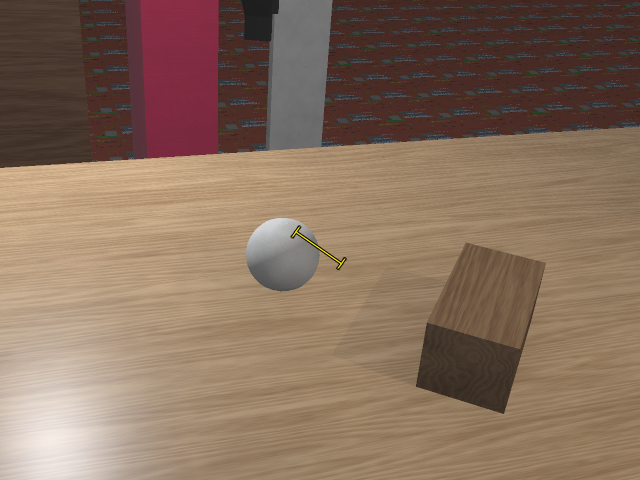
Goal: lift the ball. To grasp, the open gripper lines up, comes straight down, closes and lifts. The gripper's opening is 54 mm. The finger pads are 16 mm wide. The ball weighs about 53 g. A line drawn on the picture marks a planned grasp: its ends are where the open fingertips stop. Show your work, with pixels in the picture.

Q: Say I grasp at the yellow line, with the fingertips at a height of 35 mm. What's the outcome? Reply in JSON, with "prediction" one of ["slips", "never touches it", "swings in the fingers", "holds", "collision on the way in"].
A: Open fingertips: (295, 231) and (341, 263)
Way in: a finger hits the ball at (288, 219).
Answer: {"prediction": "collision on the way in"}
